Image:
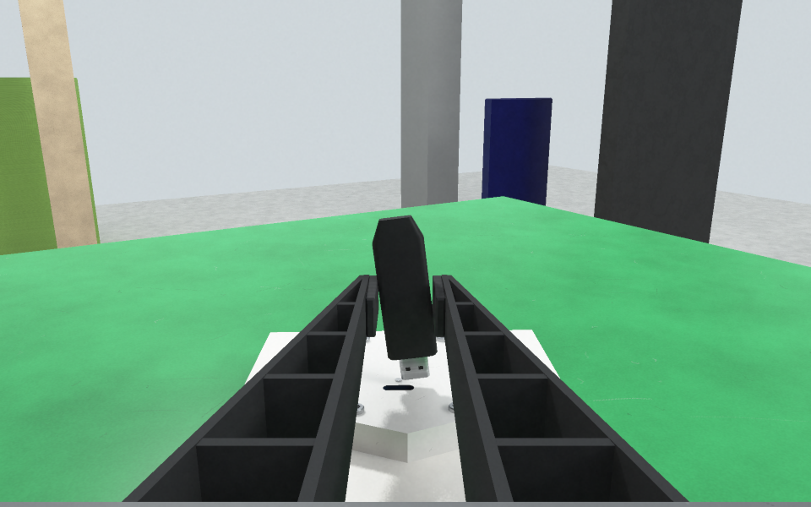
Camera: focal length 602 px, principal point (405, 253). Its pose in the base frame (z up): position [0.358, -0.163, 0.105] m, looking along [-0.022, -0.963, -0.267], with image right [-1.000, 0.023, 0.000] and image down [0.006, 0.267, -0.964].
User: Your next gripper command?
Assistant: Tilt the gripped item's top 7 deg right and 3 deg towards the camera, pivoting on its tip. Shift the gripped item 4.9 mm left and 1.4 mm towards the camera. Then slide it straight in.
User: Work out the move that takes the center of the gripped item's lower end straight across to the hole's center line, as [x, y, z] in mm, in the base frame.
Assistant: [5.0, 1.3, 0.0]
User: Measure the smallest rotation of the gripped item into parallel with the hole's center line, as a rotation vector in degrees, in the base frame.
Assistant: [-3, -7, 0]
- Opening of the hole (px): (398, 387)
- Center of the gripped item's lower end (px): (415, 377)
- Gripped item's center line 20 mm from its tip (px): (407, 311)
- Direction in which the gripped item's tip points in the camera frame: [0.12, 0.97, 0.22]
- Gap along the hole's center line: 2.5 mm
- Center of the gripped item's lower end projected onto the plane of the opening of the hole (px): (415, 385)
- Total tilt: 8 deg
